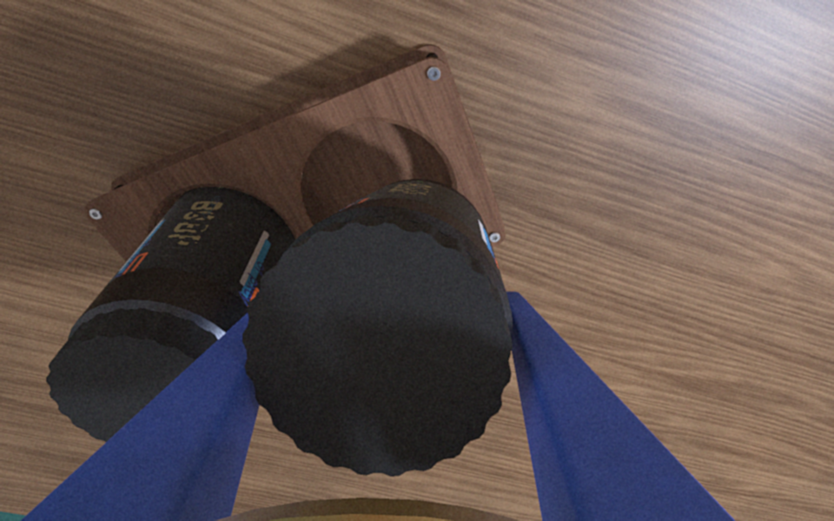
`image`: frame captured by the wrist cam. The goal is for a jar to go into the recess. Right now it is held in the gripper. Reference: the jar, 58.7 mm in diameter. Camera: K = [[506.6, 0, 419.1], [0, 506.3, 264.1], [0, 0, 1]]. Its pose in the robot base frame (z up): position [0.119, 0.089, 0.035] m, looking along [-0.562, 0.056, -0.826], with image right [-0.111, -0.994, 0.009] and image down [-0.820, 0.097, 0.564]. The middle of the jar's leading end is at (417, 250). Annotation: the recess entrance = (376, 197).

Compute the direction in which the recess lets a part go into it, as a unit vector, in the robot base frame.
[0.00, 0.00, -1.00]
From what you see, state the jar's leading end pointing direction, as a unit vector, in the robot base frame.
[-0.37, -0.05, -0.93]
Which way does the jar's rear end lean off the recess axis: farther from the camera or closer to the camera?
Closer
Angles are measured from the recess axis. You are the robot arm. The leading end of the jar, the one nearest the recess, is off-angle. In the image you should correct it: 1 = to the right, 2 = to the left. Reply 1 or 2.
2
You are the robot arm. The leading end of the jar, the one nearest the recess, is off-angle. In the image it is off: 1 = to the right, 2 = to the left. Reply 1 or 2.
1
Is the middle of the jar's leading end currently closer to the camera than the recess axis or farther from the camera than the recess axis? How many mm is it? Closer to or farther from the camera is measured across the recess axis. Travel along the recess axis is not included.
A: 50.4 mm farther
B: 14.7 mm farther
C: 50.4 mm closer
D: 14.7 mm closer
B
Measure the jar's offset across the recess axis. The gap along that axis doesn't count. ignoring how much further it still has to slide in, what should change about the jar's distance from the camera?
make it closer
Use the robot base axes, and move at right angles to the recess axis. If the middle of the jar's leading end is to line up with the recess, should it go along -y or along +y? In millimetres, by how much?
+y, 15.2 mm
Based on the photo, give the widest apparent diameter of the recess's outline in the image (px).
153 px
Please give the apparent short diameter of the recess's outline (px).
136 px
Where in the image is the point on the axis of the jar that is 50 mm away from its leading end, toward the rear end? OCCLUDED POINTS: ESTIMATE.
(404, 282)
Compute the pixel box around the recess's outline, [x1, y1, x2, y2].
[300, 122, 452, 260]
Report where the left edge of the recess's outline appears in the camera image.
(300, 192)
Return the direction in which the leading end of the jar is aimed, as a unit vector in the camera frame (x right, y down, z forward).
[0.08, -0.23, 0.97]
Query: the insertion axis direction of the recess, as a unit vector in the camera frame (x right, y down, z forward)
[-0.01, -0.56, 0.83]
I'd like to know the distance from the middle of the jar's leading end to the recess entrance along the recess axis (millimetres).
16.9 mm
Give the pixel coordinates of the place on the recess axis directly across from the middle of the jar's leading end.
(374, 216)
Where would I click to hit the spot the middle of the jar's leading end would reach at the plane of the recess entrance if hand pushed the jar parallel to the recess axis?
(417, 229)
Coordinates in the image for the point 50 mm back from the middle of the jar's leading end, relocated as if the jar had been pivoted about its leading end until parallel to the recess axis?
(418, 332)
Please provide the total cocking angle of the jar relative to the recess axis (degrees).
21.6°
